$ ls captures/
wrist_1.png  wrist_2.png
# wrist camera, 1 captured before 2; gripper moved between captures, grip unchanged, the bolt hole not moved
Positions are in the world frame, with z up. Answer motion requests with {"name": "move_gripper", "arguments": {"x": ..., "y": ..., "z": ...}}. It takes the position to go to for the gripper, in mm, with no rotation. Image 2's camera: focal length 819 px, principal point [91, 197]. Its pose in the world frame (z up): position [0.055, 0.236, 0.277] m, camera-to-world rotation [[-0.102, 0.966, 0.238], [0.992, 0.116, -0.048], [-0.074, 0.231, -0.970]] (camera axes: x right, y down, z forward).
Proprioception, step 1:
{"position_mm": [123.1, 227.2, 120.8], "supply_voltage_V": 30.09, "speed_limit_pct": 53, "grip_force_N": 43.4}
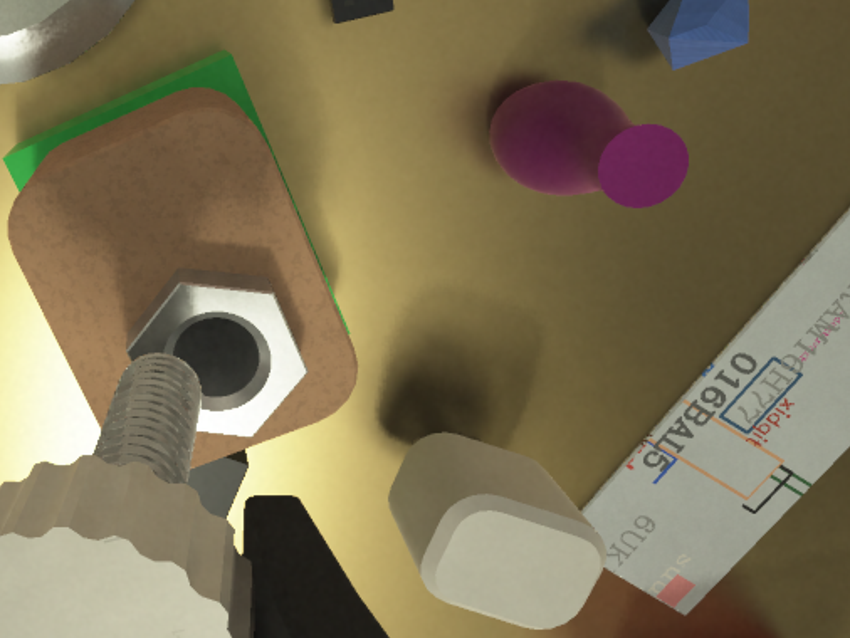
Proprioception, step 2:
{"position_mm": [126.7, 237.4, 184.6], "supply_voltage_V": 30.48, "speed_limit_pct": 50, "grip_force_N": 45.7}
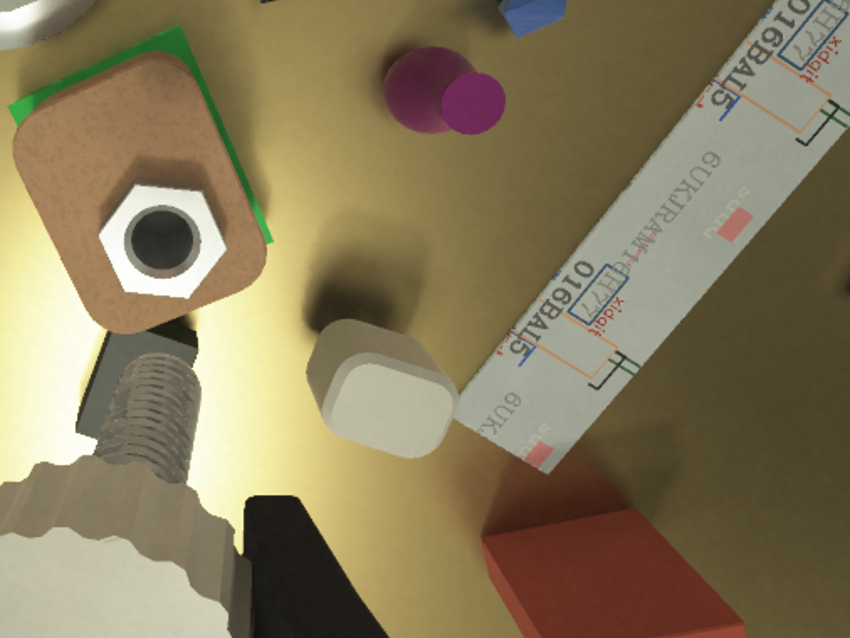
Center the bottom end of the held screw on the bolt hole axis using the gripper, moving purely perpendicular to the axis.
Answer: {"name": "move_gripper", "arguments": {"x": 118.2, "y": 237.2, "z": 184.6}}

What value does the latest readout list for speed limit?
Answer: 50%
